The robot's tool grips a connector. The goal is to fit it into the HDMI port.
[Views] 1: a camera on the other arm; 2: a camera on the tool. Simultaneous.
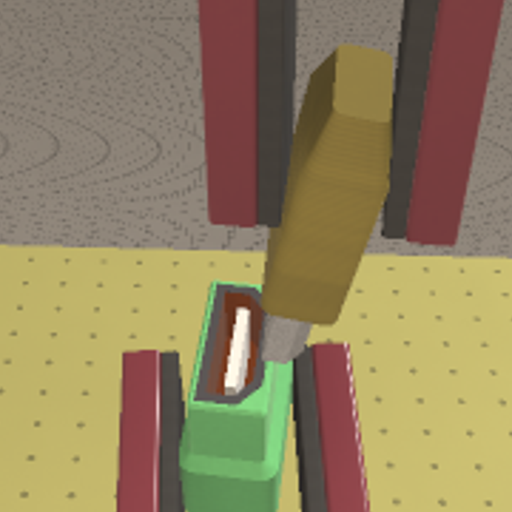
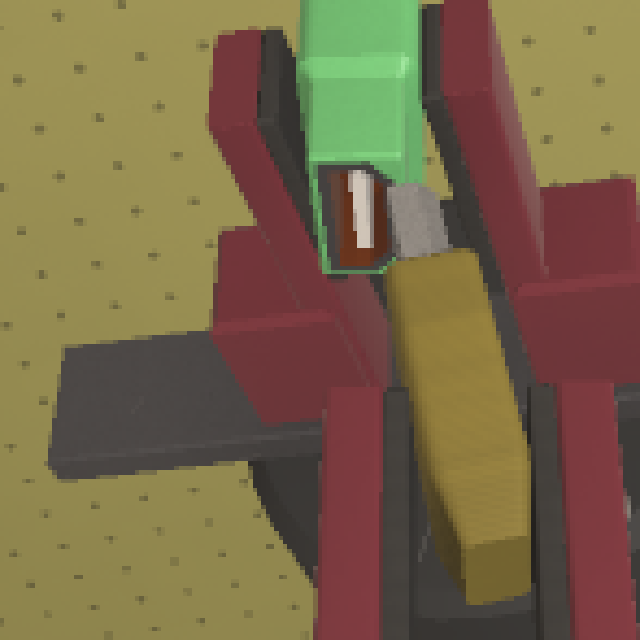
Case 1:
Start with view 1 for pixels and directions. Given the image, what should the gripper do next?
Tilt the connector's rear end 10.4 degrees left, pivoting on its leading end. Move the connector 5.7 mm left and 1.7 mm to the near side. Then guide it straight in.

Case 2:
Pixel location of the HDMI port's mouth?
(237, 342)

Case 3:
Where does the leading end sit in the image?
(286, 314)

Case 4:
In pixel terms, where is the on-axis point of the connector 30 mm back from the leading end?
(348, 126)

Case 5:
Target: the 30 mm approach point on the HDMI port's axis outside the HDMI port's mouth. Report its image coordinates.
(232, 156)

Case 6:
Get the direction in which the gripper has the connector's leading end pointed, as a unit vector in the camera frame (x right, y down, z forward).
[-0.15, 0.69, 0.71]

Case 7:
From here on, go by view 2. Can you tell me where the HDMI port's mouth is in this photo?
(360, 219)

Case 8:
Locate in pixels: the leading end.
(415, 228)

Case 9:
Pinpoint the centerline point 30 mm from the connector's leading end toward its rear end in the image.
(482, 508)

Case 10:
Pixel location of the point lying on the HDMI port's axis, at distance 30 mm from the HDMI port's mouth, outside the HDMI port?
(353, 498)

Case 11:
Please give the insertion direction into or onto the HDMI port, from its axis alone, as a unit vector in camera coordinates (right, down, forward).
[-0.02, -0.74, 0.67]

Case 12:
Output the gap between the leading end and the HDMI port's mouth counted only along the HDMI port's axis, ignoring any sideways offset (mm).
3.2 mm

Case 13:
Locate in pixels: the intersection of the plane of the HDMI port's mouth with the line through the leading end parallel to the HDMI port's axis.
(415, 202)

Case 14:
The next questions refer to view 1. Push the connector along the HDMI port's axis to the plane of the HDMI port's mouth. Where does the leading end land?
(285, 331)
